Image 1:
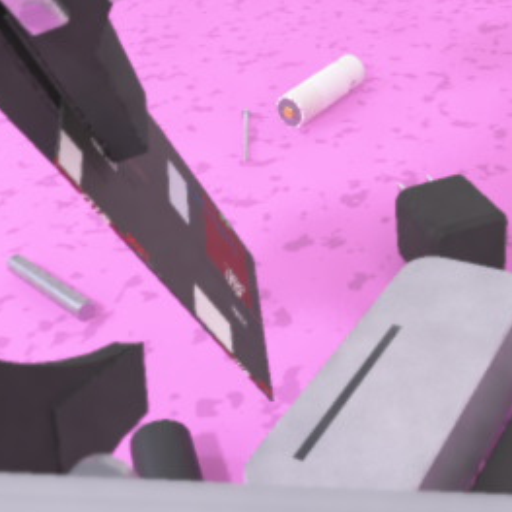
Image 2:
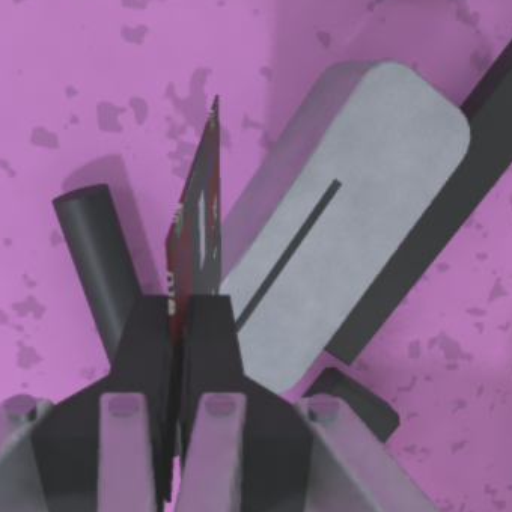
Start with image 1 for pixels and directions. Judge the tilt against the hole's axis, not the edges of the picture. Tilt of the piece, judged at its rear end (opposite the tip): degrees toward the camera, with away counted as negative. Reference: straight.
11.8°
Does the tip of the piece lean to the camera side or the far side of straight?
It leans to the far side, by 11.8°.
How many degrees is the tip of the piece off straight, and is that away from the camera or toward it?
11.8°, away from the camera
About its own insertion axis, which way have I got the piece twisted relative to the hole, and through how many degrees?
Counterclockwise, through 36.1 degrees.
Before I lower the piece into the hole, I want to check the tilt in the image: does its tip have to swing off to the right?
No
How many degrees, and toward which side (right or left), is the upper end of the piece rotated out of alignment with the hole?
16.9° to the left
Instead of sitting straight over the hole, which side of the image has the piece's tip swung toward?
Right
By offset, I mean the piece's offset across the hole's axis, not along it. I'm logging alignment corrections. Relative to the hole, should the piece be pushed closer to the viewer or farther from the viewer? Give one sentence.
It should be pushed closer to the viewer.
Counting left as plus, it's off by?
21.3 mm
